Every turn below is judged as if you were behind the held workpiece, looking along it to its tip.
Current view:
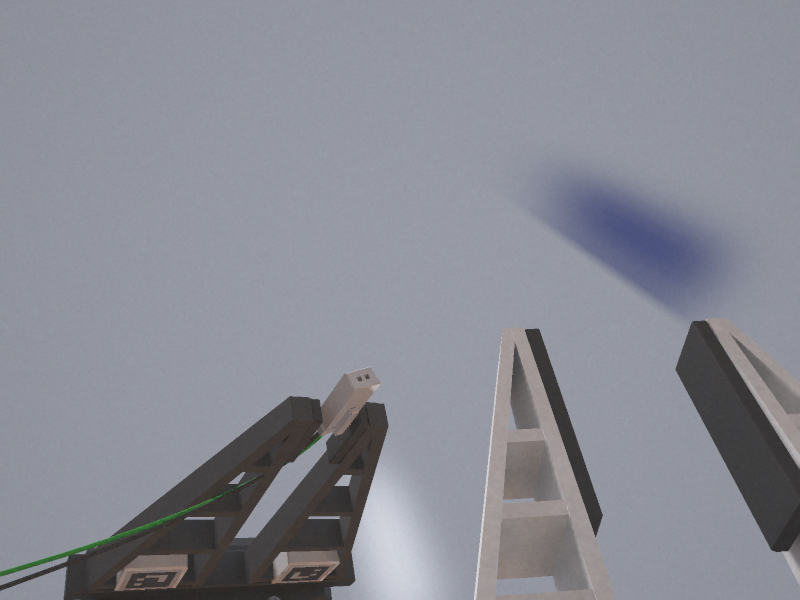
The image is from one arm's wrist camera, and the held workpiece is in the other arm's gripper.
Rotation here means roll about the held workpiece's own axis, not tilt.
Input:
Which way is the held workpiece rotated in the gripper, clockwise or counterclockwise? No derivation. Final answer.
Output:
clockwise
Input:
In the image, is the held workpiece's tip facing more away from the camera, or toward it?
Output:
toward
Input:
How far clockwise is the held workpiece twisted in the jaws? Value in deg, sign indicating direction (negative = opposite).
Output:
21.6
